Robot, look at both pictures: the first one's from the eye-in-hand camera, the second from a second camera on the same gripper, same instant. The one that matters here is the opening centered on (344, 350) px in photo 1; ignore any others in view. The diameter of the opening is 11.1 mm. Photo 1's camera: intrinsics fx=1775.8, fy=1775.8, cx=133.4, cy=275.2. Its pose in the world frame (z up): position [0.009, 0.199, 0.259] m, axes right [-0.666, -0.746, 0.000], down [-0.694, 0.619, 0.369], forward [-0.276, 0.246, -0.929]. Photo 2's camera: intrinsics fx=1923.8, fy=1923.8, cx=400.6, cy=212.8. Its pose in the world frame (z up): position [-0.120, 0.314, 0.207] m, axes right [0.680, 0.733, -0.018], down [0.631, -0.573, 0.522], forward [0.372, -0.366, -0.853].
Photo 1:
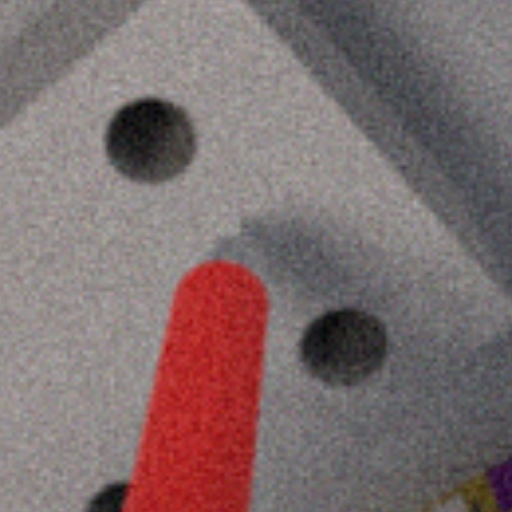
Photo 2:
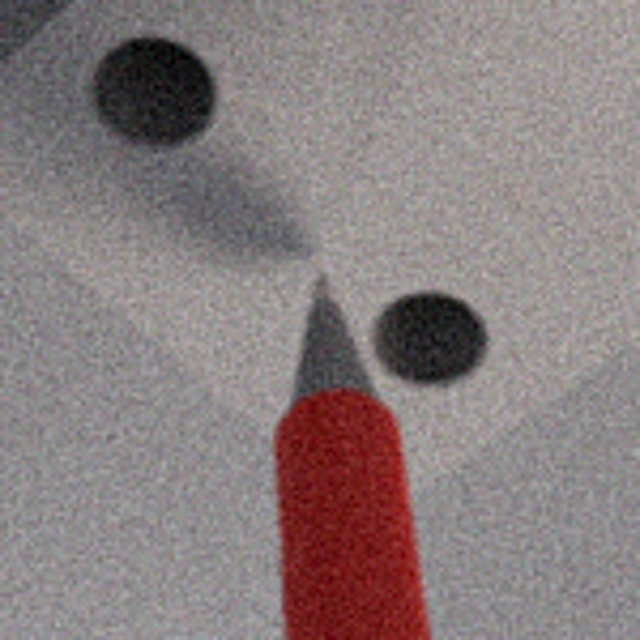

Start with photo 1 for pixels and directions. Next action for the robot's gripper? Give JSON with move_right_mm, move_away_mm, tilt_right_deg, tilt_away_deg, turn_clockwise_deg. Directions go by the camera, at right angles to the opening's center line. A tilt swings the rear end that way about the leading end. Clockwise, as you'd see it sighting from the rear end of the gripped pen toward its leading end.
{"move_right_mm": 10.2, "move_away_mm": 20.6, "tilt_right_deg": 6, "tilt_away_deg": 1, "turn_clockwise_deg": 0}
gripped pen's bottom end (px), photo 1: (233, 227)
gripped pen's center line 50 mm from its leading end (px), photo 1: (204, 407)
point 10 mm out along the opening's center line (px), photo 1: (353, 383)
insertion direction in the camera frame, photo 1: [0.00, -0.37, 0.93]
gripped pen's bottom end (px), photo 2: (321, 277)
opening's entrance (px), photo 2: (153, 94)
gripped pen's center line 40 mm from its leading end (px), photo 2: (349, 564)
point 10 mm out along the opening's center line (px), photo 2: (138, 148)
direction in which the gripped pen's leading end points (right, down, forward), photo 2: [-0.09, -0.52, 0.85]
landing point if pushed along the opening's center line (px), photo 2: (322, 258)
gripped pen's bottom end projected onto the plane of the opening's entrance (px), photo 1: (232, 218)
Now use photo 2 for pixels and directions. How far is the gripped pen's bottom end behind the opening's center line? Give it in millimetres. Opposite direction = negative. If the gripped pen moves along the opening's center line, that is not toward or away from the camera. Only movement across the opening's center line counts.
14.3
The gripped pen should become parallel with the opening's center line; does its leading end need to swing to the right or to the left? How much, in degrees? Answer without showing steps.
right, 6°
